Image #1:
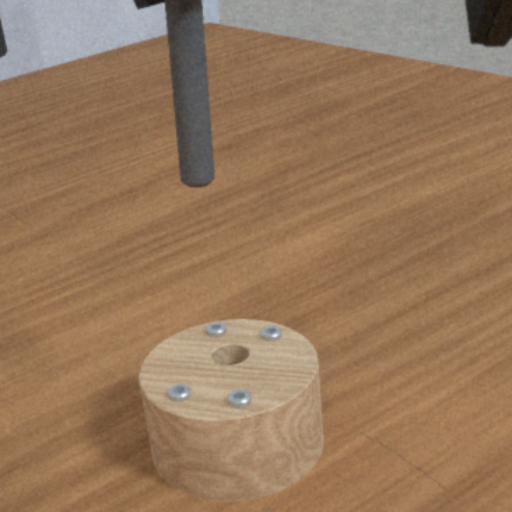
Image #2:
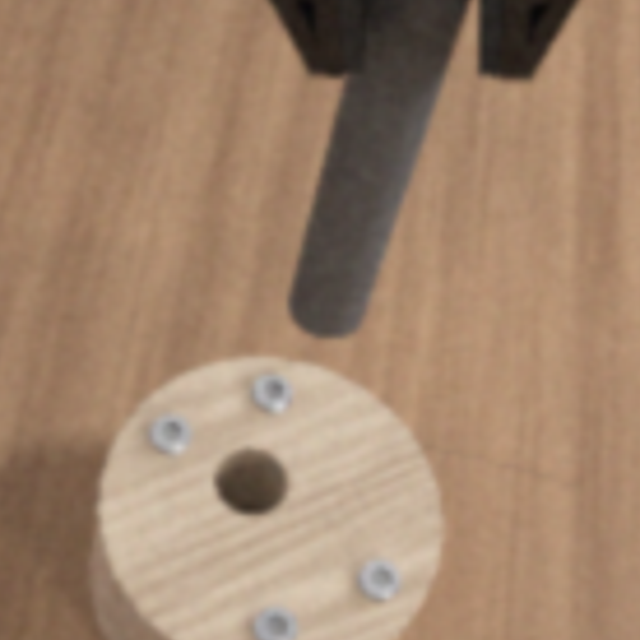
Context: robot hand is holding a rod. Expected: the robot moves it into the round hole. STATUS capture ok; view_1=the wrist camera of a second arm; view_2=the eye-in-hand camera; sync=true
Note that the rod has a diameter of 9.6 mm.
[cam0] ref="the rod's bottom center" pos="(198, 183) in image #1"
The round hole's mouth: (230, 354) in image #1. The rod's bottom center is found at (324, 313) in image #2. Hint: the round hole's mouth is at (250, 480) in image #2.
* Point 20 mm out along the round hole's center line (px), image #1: (223, 298)
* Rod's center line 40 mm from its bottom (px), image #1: (186, 37)
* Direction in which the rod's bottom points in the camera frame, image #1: [0.08, 0.90, 0.42]
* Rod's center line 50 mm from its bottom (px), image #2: (413, 15)
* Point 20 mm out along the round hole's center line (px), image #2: (269, 423)
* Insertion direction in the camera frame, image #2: [-0.22, 0.42, 0.88]
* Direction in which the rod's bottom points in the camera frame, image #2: [-0.20, 0.49, 0.85]
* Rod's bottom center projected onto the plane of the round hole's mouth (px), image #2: (255, 508)
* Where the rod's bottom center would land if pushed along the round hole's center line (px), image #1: (221, 361)
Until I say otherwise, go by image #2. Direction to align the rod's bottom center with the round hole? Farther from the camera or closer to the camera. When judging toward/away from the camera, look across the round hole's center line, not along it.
Farther
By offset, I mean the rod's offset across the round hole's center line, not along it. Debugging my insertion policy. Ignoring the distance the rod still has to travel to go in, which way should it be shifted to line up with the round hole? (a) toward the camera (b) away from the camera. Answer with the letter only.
b
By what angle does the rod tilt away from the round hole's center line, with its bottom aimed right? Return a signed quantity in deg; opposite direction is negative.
2
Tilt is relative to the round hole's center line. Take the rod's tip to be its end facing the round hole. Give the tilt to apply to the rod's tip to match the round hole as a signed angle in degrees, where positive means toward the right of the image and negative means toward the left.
-2°
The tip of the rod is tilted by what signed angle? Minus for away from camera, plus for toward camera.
+4°
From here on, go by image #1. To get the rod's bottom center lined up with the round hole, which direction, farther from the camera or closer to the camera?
Farther
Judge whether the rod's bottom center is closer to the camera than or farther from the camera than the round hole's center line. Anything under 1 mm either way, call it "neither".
Closer
